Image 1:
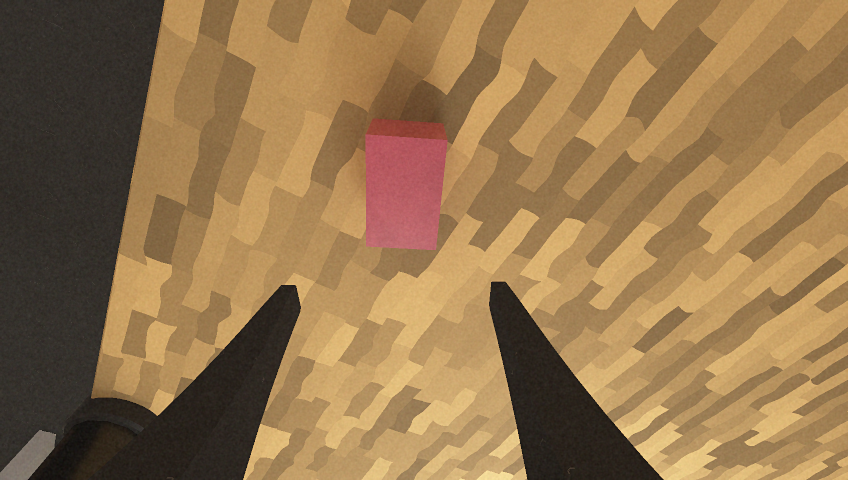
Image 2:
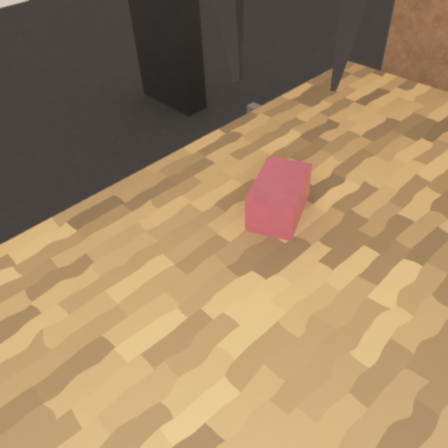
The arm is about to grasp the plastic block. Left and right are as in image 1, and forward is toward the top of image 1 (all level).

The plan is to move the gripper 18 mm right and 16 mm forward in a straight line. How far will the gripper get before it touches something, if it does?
All the way
